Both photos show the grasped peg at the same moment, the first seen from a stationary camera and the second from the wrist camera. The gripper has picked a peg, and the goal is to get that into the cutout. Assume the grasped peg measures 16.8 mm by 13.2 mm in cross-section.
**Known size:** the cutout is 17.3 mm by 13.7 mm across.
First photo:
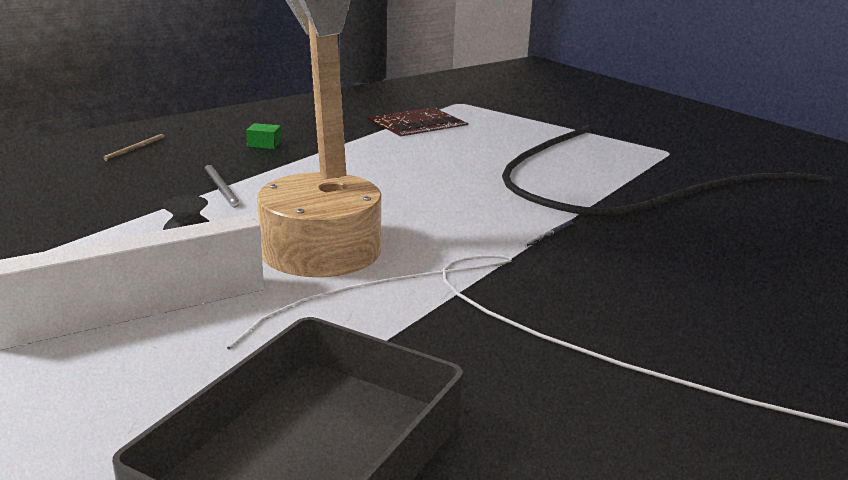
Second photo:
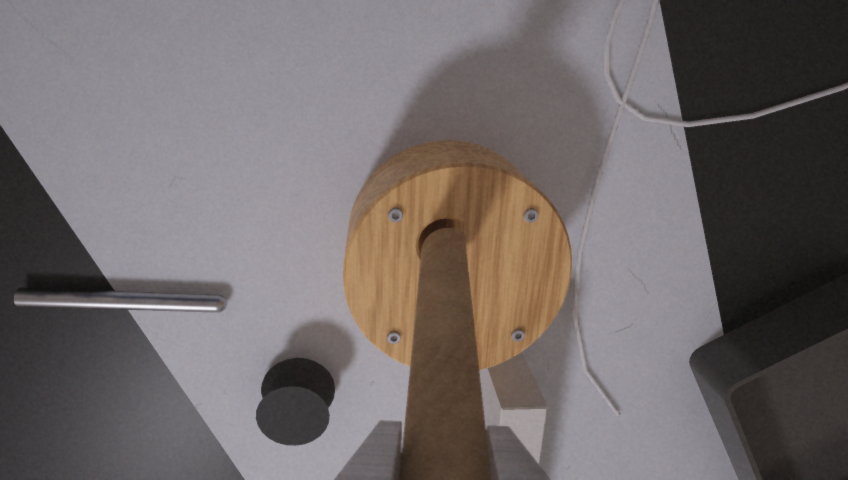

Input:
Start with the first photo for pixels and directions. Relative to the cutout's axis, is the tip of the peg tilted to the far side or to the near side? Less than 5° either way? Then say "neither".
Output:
Near side
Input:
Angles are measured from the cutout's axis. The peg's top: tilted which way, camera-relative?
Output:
Away from the camera.
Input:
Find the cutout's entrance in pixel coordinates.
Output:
(333, 187)
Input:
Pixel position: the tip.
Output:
(333, 175)
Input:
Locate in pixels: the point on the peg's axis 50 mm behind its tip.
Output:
(327, 98)
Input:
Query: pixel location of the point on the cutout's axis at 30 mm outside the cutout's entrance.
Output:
(332, 143)
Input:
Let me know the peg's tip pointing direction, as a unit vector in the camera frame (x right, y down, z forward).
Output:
[0.03, 0.94, 0.33]
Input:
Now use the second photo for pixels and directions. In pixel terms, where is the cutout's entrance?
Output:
(444, 244)
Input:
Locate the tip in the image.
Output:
(448, 252)
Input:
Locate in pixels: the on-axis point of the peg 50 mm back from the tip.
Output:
(449, 336)
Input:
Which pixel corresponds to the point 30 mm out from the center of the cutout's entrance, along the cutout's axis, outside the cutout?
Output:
(458, 284)
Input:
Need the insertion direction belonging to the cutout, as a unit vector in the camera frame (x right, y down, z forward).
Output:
[-0.09, -0.36, 0.93]
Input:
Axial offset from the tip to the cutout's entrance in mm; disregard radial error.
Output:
8 mm
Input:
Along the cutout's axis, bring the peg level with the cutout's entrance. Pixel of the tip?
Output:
(444, 243)
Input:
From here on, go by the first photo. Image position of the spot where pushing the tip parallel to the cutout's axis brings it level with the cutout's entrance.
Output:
(333, 187)
